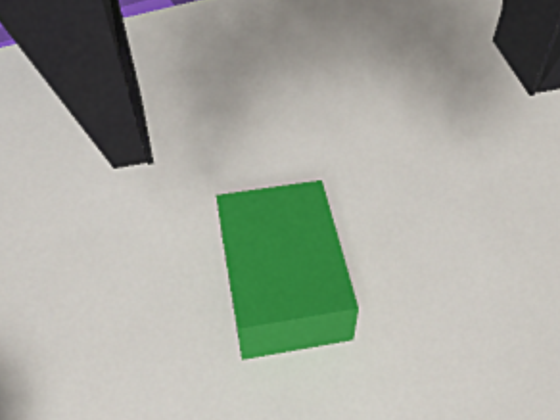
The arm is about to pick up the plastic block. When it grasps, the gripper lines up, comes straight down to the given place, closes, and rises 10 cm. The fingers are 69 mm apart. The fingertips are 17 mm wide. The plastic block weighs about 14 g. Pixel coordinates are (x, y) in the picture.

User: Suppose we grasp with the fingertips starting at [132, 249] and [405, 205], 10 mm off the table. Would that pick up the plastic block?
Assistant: Yes.
